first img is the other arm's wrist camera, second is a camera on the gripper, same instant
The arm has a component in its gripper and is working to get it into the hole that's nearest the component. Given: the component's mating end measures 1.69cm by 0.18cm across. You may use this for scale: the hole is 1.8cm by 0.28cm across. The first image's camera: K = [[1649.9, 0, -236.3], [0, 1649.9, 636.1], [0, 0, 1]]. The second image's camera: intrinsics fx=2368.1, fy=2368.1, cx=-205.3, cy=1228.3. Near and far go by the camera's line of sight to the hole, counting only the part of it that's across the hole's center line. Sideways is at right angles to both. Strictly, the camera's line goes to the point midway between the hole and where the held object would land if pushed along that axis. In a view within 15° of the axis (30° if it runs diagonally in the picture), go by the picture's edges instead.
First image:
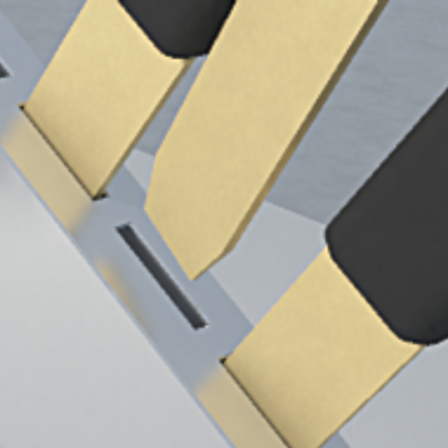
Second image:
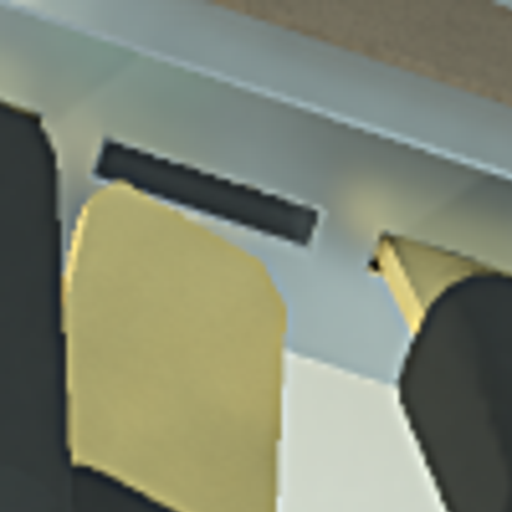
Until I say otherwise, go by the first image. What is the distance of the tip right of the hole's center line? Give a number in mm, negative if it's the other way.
-1.8
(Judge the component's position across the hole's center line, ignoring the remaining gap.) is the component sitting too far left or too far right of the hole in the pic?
too far left
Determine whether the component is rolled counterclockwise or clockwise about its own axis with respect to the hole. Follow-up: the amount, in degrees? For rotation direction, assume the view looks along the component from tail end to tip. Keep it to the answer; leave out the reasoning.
clockwise, 10 degrees
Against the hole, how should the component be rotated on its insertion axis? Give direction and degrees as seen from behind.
Anticlockwise 10°
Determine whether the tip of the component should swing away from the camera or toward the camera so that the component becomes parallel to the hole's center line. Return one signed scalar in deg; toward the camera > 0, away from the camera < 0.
6
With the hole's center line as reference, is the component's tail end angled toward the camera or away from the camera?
toward
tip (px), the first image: (169, 243)
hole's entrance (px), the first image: (162, 275)
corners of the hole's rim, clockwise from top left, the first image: (116, 228), (130, 223), (209, 323), (195, 328)
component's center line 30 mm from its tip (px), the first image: (269, 70)
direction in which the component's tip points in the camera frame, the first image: [-0.17, 0.47, 0.87]
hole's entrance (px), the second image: (207, 194)
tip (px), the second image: (188, 225)
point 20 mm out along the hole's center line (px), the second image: (224, 256)
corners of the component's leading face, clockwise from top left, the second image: (120, 180), (261, 260), (255, 270), (114, 190)
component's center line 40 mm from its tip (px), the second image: (158, 438)
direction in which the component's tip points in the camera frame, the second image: [0.17, -0.66, 0.73]
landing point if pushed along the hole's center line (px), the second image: (184, 209)
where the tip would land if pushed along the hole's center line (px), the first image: (149, 271)
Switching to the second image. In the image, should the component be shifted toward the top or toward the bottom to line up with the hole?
Toward the top
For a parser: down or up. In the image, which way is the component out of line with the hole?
down
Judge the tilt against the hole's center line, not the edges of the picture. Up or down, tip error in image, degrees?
Up 6°
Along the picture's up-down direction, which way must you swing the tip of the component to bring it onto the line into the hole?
Downward
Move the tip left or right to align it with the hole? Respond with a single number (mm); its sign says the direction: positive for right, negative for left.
1.7
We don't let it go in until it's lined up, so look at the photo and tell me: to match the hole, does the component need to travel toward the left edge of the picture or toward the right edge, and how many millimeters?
Toward the right edge, 1.7 mm
